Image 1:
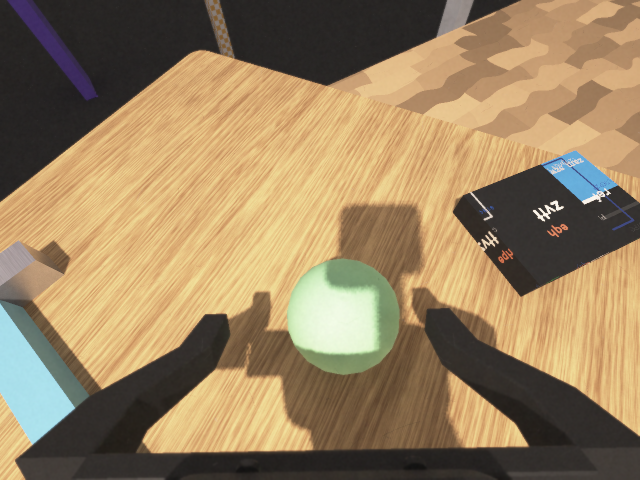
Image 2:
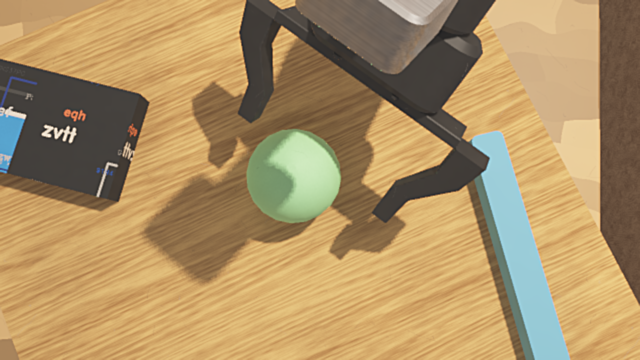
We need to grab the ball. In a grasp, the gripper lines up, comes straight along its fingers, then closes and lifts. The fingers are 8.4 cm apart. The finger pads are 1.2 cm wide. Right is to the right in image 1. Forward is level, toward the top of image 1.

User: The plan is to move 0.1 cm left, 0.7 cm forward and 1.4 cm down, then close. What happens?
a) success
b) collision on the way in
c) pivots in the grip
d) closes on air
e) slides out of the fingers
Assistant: a

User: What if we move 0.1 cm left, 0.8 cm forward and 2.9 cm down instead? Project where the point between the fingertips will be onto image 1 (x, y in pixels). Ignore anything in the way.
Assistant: (325, 320)

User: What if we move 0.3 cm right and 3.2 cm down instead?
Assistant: (332, 337)
